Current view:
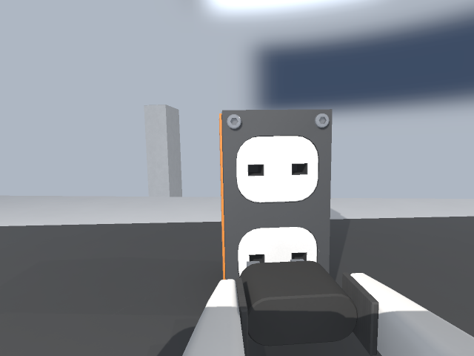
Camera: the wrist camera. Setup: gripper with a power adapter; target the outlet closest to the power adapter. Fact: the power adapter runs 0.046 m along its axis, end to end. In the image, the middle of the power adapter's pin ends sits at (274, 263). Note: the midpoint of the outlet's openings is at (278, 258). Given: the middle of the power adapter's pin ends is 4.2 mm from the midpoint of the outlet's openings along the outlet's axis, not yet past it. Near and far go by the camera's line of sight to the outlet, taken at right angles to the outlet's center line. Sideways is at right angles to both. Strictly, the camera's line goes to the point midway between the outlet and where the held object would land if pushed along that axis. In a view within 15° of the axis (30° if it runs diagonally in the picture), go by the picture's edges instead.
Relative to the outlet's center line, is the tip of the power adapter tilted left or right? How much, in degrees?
0 deg
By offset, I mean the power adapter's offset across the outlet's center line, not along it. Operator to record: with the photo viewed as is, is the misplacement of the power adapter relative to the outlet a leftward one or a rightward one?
Leftward
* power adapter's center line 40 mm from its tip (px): (297, 310)
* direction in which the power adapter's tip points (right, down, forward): [-0.07, -0.11, 0.99]
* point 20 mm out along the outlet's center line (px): (287, 276)
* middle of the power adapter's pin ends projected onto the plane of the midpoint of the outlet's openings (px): (273, 260)
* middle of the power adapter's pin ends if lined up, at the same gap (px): (279, 262)
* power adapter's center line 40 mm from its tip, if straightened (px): (297, 310)
